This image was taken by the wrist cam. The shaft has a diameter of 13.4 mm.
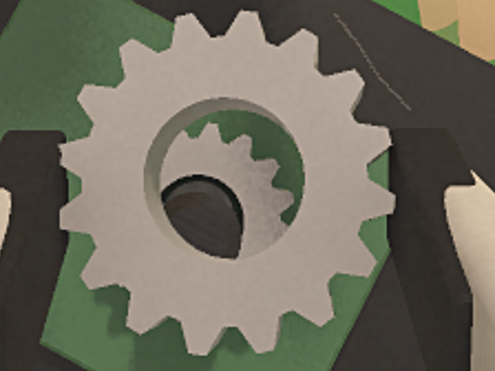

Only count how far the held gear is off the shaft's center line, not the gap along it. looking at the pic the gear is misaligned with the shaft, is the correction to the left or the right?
to the left
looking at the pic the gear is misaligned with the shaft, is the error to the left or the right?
to the right
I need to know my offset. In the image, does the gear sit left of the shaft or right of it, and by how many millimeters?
Right of it, 4.4 mm
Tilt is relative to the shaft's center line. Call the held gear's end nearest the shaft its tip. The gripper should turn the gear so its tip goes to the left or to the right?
So the tip goes to the left.
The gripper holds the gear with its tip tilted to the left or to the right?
The tip is tilted to the right.
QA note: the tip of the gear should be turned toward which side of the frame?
Left
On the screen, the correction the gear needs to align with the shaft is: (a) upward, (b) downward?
(b) downward
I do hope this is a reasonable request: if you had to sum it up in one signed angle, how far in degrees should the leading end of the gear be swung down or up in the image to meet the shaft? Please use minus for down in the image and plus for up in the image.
+4.2°
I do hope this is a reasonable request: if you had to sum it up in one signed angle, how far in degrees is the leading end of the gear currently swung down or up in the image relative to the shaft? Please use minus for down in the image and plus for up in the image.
-4.2°
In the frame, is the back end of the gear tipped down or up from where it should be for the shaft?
up
